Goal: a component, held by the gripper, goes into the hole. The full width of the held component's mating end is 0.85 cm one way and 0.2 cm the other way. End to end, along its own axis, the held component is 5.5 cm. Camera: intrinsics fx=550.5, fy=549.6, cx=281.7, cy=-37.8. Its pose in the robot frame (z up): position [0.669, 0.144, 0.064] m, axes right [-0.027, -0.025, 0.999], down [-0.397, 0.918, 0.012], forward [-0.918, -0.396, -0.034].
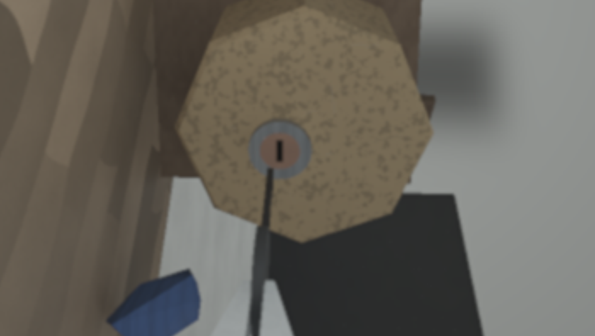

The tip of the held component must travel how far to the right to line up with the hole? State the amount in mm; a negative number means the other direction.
+2.4

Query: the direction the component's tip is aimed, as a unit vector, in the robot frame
[-0.81, -0.58, 0.00]

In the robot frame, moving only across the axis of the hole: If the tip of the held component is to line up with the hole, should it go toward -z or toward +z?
+z

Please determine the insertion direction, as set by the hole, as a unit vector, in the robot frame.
[-0.81, -0.58, 0.00]

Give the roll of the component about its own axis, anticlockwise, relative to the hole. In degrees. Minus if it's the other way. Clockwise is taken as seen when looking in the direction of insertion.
0

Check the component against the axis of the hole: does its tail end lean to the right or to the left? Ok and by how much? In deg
0 deg

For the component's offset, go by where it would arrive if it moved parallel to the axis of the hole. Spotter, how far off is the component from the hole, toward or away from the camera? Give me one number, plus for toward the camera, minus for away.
+3.3 mm

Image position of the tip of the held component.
[270, 174]

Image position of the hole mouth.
[279, 151]

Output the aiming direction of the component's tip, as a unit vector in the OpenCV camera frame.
[0.04, -0.21, 0.98]

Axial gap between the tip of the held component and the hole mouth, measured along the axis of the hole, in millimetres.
19.5 mm

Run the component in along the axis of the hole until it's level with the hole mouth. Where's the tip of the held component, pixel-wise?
[274, 142]

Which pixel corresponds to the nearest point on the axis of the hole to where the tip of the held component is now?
[277, 183]

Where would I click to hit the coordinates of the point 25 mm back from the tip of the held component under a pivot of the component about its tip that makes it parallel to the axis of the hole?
[265, 226]

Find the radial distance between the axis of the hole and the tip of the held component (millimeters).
4.1 mm
